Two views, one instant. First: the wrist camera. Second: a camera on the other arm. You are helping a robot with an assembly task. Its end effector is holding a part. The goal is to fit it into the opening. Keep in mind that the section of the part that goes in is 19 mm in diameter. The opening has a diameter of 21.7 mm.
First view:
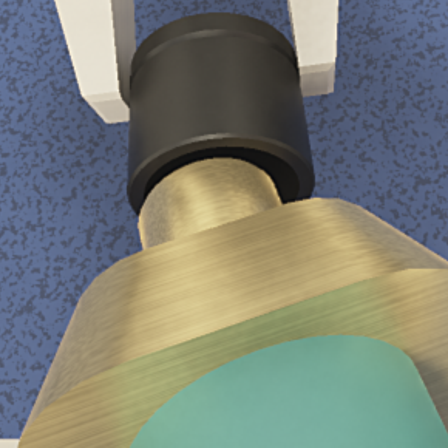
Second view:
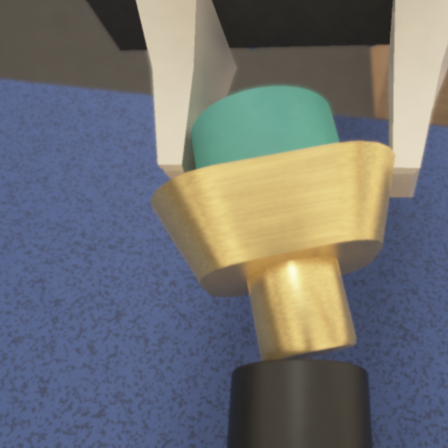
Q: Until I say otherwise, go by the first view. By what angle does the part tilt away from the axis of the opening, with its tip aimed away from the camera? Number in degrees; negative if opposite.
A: +10.4

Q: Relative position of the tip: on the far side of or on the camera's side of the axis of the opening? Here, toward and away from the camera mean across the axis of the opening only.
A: camera's side

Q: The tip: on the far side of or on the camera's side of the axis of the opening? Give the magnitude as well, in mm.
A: camera's side, 1.4 mm

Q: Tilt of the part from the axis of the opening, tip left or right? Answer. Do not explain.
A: left

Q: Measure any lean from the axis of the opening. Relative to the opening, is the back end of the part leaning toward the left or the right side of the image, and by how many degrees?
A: Toward the right side, 10.9 degrees

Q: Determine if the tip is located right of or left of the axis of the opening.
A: left

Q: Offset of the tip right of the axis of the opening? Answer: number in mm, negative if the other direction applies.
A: -2.2

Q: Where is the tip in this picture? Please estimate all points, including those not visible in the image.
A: (207, 208)

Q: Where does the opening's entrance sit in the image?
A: (222, 193)

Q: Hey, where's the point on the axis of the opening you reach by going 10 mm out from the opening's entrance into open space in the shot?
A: (226, 257)

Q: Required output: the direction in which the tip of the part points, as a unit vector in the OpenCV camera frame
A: [-0.30, -0.56, 0.77]

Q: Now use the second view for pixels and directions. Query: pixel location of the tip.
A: (310, 354)

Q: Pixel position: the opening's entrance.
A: (299, 373)

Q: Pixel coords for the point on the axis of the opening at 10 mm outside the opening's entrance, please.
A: (299, 322)

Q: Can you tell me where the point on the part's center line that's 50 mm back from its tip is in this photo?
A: (263, 131)

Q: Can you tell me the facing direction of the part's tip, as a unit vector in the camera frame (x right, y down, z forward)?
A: [0.21, 0.92, -0.34]

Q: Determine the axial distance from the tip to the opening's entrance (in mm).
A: 3.1 mm

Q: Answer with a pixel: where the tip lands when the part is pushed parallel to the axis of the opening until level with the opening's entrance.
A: (310, 371)

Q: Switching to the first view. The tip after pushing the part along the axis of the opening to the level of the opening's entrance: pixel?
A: (206, 188)

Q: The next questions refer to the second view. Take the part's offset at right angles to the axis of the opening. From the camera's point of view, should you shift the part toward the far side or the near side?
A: The far side

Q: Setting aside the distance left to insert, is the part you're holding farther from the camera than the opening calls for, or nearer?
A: Nearer

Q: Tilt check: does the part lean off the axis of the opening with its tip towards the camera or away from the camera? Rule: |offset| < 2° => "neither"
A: away

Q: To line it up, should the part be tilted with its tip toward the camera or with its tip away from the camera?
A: Tilt it 9.2° with its tip toward the camera.
